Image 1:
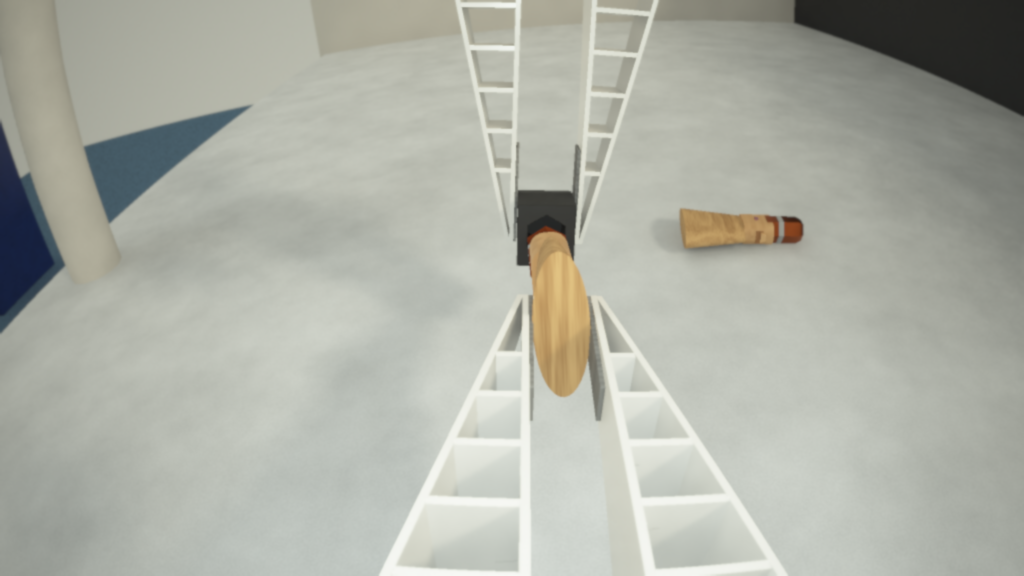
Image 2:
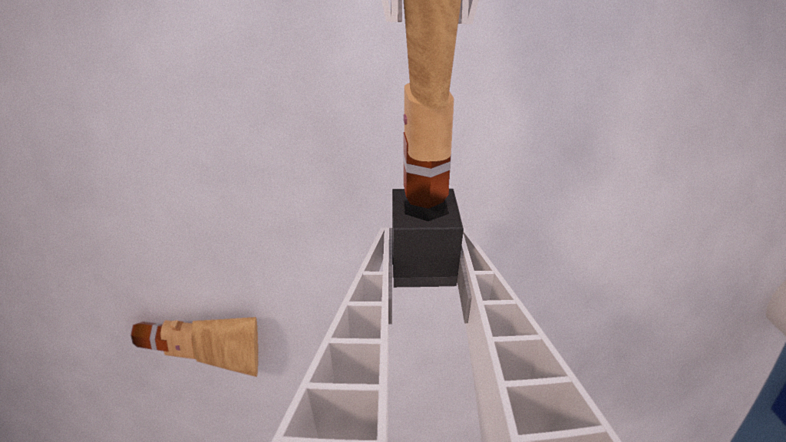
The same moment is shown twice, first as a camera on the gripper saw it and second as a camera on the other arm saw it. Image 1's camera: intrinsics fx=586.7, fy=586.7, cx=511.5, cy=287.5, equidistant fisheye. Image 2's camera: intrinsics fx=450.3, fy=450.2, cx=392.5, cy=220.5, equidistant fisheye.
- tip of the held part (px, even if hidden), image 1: (546, 244)
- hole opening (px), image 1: (546, 236)
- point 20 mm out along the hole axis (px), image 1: (548, 254)
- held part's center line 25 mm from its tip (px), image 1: (550, 268)
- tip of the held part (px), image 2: (425, 198)
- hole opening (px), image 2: (425, 206)
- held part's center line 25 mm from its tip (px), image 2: (427, 125)
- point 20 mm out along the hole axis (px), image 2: (428, 149)
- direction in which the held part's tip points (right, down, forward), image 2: [0.01, 0.81, 0.58]
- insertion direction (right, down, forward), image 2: [0.00, 0.81, 0.58]
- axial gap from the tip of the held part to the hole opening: 1.7 mm
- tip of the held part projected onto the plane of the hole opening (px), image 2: (425, 202)
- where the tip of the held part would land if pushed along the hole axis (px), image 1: (546, 242)

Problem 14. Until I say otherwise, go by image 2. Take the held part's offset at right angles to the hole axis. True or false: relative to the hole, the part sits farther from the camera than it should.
True

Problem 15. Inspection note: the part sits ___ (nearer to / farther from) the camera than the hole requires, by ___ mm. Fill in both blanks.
Farther from, 2.4 mm

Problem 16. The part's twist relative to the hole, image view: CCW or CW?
CCW

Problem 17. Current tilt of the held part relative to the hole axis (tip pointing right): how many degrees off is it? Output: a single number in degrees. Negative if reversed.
1

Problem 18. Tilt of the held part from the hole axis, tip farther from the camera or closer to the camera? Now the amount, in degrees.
0°
